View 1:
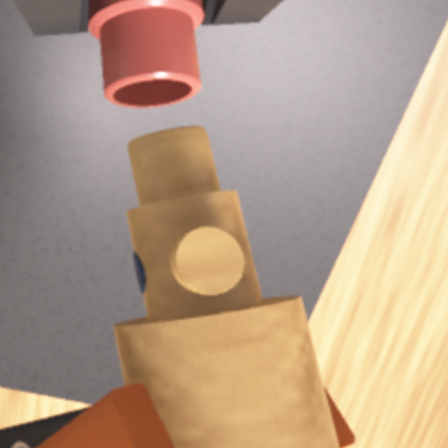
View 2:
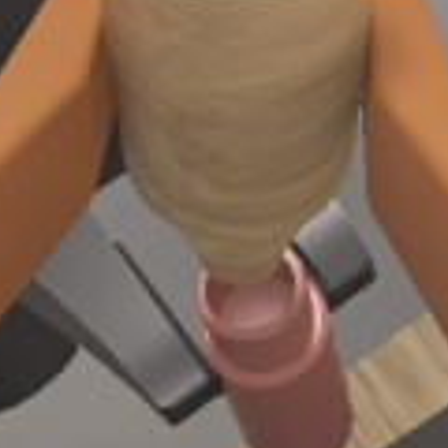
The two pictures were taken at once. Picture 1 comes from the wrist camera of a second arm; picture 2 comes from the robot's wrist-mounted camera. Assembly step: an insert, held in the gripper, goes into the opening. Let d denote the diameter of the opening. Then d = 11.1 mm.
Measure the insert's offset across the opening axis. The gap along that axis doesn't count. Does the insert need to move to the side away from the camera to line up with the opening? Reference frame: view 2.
No
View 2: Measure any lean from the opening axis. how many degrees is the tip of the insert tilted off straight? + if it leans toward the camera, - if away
-3°
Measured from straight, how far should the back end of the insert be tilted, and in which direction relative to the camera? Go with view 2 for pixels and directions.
3°, away from the camera
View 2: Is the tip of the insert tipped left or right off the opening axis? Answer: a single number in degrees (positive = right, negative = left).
-9
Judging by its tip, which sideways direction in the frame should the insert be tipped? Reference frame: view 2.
Right
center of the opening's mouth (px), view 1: [152, 93]
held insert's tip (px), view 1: [165, 135]
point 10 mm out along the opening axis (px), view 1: [158, 160]
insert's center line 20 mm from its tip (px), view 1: [198, 282]
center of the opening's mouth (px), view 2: [249, 285]
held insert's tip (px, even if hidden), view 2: [240, 244]
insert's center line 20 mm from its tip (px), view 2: [239, 156]
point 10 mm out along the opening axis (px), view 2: [236, 247]
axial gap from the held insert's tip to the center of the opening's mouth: 6.9 mm
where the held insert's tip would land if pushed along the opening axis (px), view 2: [249, 271]
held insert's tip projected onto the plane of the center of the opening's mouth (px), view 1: [161, 88]
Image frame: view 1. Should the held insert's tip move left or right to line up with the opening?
left
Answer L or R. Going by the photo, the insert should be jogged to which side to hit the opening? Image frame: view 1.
L
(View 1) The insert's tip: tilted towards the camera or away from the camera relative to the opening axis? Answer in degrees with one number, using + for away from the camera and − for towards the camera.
-7
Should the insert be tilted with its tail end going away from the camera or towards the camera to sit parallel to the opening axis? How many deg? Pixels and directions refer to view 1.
7° towards
